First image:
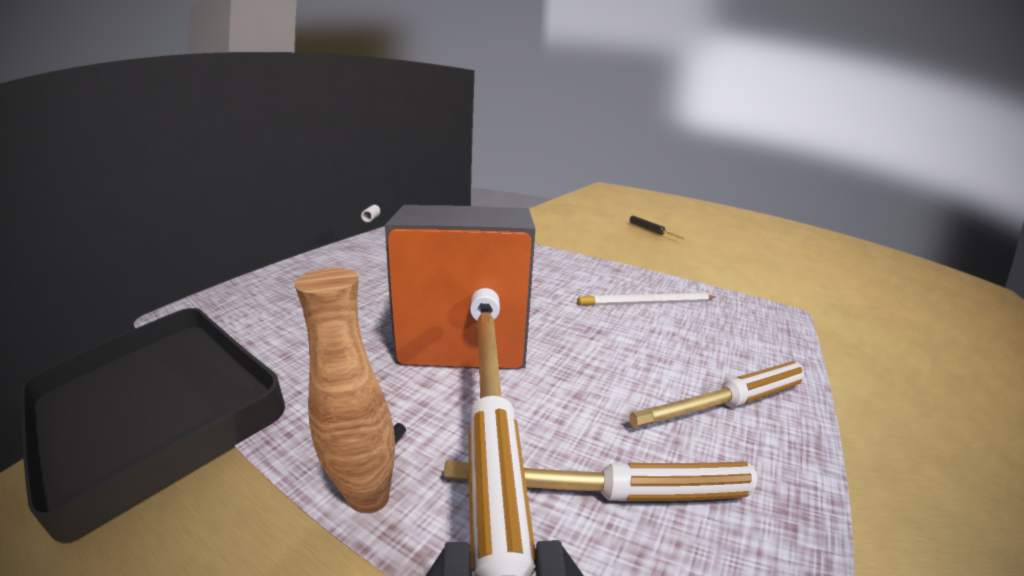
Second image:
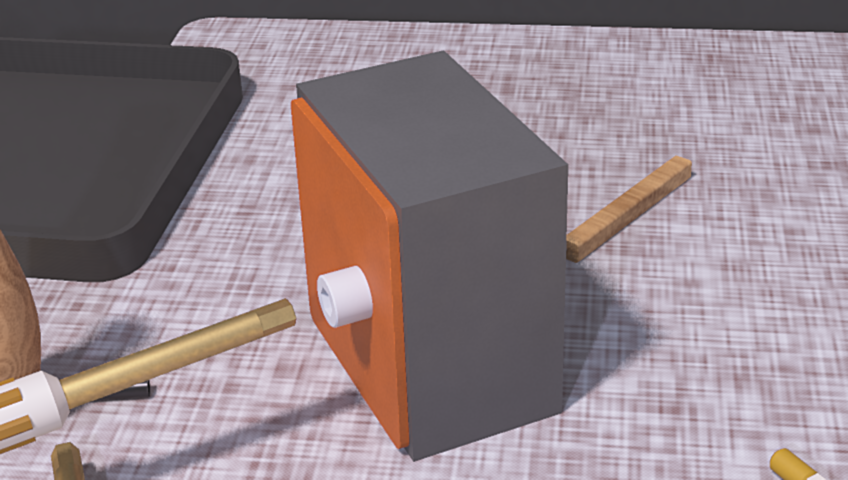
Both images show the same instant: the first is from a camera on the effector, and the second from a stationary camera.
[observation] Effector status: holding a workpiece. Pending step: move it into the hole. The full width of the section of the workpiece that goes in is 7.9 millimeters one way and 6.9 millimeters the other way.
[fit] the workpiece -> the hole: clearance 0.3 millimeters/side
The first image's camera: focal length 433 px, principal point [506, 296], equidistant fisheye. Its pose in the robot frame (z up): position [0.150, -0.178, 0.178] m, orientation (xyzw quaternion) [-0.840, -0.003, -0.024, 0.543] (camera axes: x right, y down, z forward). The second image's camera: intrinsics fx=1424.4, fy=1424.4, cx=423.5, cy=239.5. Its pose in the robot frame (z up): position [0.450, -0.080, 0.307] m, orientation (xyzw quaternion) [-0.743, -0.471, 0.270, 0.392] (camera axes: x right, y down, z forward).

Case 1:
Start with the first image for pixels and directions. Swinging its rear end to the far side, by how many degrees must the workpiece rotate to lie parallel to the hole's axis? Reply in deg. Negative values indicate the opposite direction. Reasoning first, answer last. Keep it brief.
If it were straight, the workpiece would be seen about 27° from end-on
It's seen about 30° from end-on
Its rear end leans 30 - 27 = 3° to the far side, so its tip points to the near side
Final answer: -3
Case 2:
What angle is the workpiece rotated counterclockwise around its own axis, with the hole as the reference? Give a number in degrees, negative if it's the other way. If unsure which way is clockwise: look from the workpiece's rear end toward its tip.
3
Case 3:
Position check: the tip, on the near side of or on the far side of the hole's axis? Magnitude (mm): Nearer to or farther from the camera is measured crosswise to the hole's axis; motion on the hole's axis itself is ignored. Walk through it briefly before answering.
The first image: tip at [485, 318], hole at [484, 310]
The second image: tip at [291, 311], hole at [326, 301]
Let g be the gap along the axis, d the offset away from the first image's camera, and s the offset to the right in the first image
s ≈ 0.6 mm
In the first image it looks 4.0 mm out along the axis: 0.44 g + 0.9 d = 4.0
In the second image it looks 9.7 mm out along the axis: 0.97 g + 0.16 d - 0.2 s = 9.7
Solving: g = 10.2 mm, d = -0.5 mm
Final answer: near side, 0.5 mm
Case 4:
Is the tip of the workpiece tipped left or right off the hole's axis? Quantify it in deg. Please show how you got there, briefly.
Tip at [485, 318]
50 mm back along its center line: [489, 383]
If it were straight, that would be at [482, 377]
The difference has a component of 7.4 px right
At about 2.6 px/mm, that's 7.4 / 2.6 = 2.8 mm
Its rear end leans asin(2.8 / 50) = 3° that way, so its tip points left
Final answer: left, 3°
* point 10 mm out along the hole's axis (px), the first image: [484, 319]
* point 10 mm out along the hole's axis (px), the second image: [291, 311]
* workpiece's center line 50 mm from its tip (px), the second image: [114, 376]
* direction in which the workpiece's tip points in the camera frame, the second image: [0.88, -0.32, 0.34]
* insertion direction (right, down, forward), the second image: [0.91, -0.25, 0.33]
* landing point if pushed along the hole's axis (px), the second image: [327, 301]
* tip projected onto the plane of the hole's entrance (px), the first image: [485, 309]
